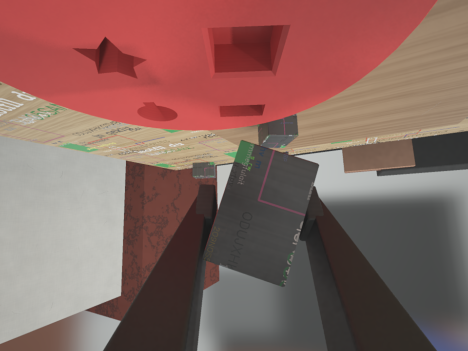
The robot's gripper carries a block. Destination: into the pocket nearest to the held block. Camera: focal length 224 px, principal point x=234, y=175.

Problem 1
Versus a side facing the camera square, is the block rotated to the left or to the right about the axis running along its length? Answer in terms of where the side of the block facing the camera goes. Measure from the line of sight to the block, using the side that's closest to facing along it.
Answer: right

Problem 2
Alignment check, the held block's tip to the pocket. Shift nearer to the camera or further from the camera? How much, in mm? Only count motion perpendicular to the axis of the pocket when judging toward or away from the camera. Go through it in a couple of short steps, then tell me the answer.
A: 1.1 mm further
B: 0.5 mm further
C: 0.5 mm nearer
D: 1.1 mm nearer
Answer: Tip at x=273, y=158, pocket at x=244, y=56
Gap along the axis ≈ 47.5 mm
Pushed straight in, it lands at x=267, y=51
Its miss has a component of 1.7 px nearer to the camera
Scale that way ≈ 1.52 px/mm
Offset = 1.7 / 1.52 = 1.1 mm
So: A

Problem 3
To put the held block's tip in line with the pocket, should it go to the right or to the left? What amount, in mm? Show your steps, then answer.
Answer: Tip at x=273, y=158, pocket at x=244, y=56
Gap along the axis ≈ 47.5 mm
Pushed straight in, it lands at x=267, y=51
Its miss has a component of 23.2 px to the right
Scale that way ≈ 2.3 px/mm
Offset = 23.2 / 2.3 = 10.1 mm
So: 10.1 mm left

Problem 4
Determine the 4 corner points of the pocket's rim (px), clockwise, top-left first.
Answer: x=207, y=32, x=284, y=29, x=272, y=74, x=214, y=76

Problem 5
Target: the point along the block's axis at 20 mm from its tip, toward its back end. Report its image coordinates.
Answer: x=258, y=206

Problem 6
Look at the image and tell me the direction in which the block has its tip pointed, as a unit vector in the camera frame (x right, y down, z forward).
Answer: [0.31, -0.95, 0.10]

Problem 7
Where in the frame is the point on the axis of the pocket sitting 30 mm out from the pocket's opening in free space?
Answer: x=247, y=120
